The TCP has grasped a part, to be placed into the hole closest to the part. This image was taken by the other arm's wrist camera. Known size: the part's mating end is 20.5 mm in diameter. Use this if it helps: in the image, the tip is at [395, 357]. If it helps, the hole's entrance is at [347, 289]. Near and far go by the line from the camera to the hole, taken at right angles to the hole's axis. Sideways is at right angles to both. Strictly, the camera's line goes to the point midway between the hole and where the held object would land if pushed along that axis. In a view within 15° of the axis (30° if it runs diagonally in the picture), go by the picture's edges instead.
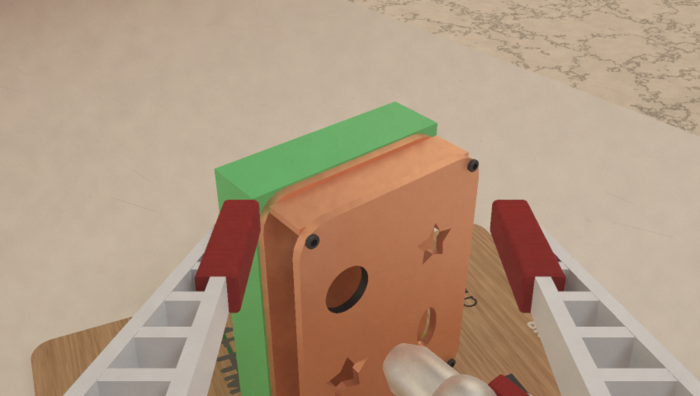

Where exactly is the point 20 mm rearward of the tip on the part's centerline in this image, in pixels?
[434, 390]
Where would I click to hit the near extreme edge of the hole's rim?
[334, 278]
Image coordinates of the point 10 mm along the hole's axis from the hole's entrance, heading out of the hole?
[363, 303]
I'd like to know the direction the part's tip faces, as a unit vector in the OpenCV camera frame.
[-0.66, -0.45, 0.60]
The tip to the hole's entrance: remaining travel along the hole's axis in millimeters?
30 mm
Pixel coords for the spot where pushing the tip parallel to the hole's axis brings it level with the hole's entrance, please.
[345, 315]
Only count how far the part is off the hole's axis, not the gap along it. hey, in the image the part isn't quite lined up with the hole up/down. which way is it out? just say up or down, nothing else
down
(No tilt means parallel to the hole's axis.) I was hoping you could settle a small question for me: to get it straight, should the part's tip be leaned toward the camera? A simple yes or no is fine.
No
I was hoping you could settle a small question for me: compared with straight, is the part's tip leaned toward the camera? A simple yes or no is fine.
Yes
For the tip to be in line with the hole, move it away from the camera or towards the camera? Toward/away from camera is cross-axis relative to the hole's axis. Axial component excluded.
Towards
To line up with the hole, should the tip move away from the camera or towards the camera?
Towards
